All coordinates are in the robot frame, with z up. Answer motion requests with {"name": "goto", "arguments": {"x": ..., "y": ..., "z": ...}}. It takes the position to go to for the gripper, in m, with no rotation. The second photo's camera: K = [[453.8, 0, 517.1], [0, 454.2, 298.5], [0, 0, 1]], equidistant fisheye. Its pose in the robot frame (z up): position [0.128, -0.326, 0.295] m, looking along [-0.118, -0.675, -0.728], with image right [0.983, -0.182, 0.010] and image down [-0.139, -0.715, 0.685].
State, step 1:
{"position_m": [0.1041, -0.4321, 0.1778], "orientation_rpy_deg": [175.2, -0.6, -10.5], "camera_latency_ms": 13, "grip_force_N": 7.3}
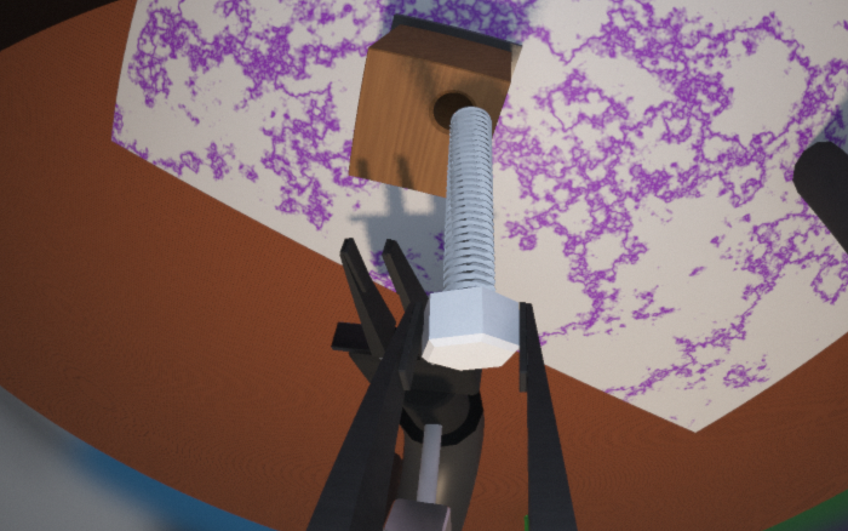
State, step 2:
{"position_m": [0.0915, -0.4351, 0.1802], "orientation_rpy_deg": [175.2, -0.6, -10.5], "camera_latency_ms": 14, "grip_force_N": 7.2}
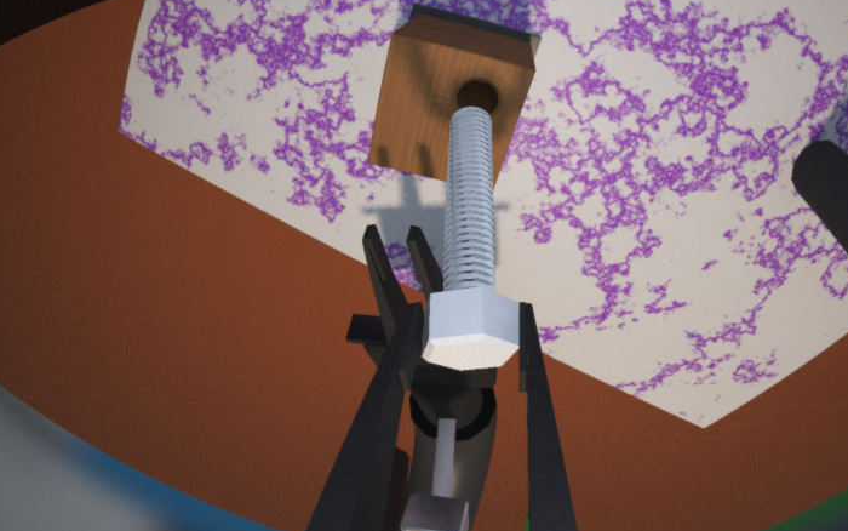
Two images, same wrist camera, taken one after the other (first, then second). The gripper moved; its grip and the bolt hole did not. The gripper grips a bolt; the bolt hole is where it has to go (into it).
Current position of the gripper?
[0.0915, -0.4351, 0.1802]
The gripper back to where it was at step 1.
{"name": "goto", "arguments": {"x": 0.1041, "y": -0.4321, "z": 0.1778}}
